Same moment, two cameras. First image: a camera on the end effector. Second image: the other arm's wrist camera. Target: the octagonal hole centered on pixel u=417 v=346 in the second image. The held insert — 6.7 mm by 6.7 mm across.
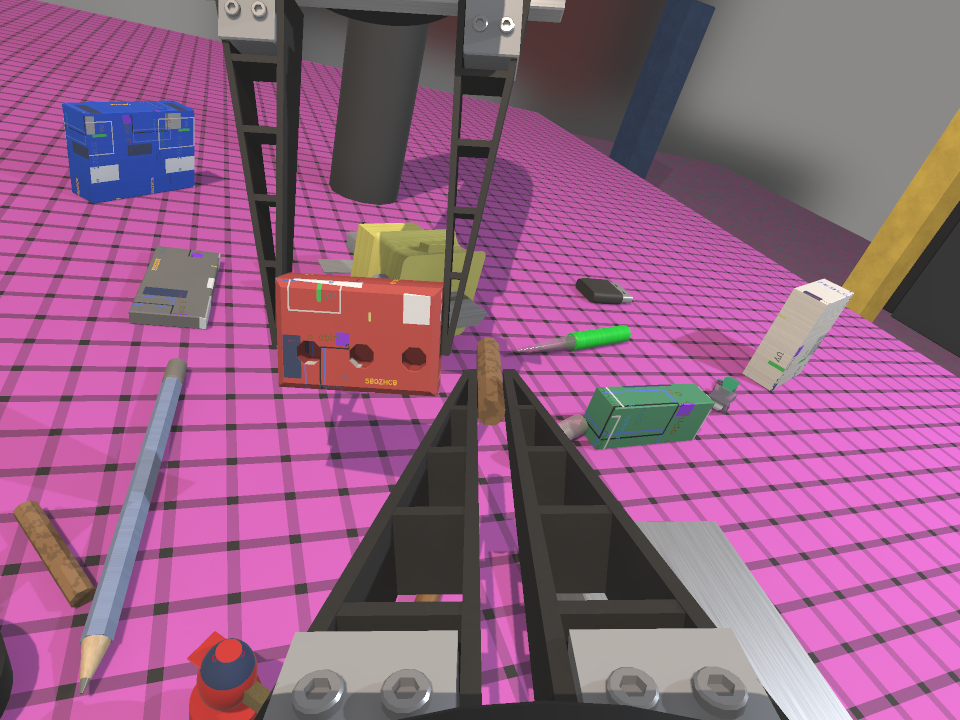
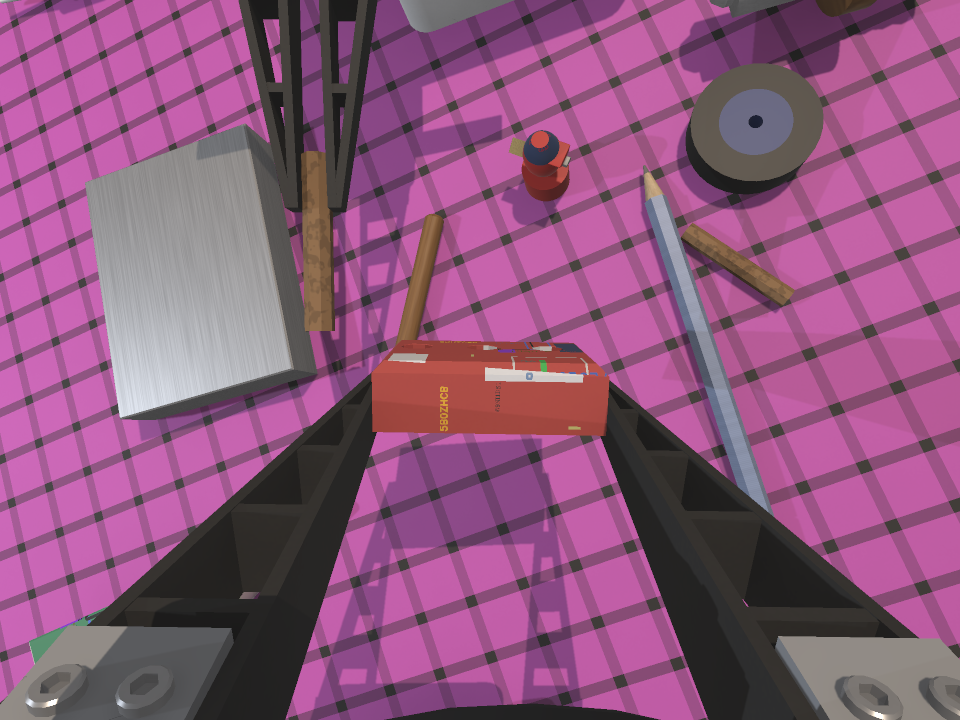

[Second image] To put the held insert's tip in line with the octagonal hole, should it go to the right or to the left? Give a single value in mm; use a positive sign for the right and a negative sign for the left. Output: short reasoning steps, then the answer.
Tip at [320, 331], octagonal hole at [417, 346]
Gap along the axis ≈ 4.4 mm
Pushed straight in, it lands at [320, 348]
Its miss has a component of 96.7 px to the left
Scale that way ≈ 4.02 px/mm
Offset = 96.7 / 4.02 = 24.1 mm
So: 24.1
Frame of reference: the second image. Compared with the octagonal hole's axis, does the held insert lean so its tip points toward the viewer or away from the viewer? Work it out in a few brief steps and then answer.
If it were straight, the held insert would be seen about 83° from end-on
It's seen about 90° from end-on
Its tail end leans 90 - 83 = 7° away from the viewer, so its tip points toward the viewer
So: Toward
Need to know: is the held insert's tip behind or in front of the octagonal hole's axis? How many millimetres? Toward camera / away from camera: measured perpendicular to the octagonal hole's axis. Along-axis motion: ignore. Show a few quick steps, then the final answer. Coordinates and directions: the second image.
The second image: tip at [320, 331], octagonal hole at [417, 346]
The first image: tip at [487, 347], octagonal hole at [413, 359]
Let g be the gap along the axis, d the offset away from the second image's camera, and s the offset to the right in the second image
s ≈ -24.0 mm
In the second image it looks 3.6 mm out along the axis: 0.99 g + 0.16 d + 0.01 s = 3.6
In the first image it looks -12.6 mm out along the axis: 0.29 g + 0.82 d + 0.5 s = -12.6
Solving: g = 4.2 mm, d = -2.2 mm
So: 2.2 mm in front
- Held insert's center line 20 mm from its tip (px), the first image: [489, 374]
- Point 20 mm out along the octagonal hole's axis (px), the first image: [405, 378]
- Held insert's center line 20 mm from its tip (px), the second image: [318, 249]
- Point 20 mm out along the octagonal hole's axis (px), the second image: [417, 267]
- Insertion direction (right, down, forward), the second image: [-0.02, 0.98, 0.18]
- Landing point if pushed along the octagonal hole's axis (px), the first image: [487, 344]
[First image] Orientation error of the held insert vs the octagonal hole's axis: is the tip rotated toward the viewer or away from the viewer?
Toward
